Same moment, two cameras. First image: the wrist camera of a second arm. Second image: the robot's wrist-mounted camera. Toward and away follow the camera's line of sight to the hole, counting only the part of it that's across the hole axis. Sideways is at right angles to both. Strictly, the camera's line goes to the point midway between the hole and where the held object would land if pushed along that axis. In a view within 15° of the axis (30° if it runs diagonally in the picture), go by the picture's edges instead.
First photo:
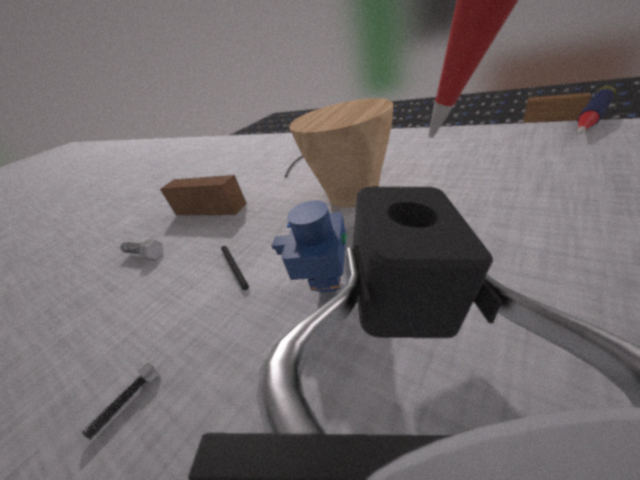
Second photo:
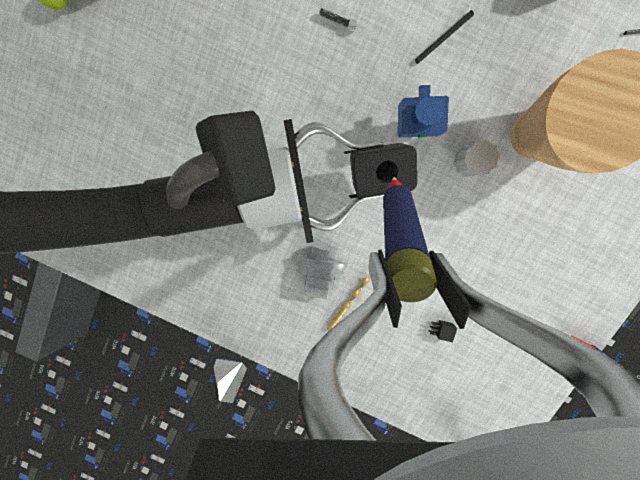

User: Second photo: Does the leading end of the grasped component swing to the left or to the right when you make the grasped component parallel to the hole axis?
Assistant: Left
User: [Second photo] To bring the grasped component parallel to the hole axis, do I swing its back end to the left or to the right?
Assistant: Right
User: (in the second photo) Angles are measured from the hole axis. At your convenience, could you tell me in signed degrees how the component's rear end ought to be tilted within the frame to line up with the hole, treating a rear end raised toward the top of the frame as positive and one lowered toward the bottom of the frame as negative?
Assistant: +7.5°
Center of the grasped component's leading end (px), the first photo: [430, 136]
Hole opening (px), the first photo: [412, 213]
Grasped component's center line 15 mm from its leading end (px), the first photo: [455, 75]
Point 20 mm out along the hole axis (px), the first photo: [425, 153]
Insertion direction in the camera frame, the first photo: [0.00, 0.81, 0.59]
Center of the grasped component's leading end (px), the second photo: [394, 178]
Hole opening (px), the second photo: [387, 172]
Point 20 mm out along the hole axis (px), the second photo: [392, 176]
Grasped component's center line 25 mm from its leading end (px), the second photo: [396, 191]
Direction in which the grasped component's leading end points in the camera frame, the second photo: [0.18, -0.49, 0.85]
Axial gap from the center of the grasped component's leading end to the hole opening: 25 mm
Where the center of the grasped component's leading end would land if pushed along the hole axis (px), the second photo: [387, 172]
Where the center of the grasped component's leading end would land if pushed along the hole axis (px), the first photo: [413, 213]
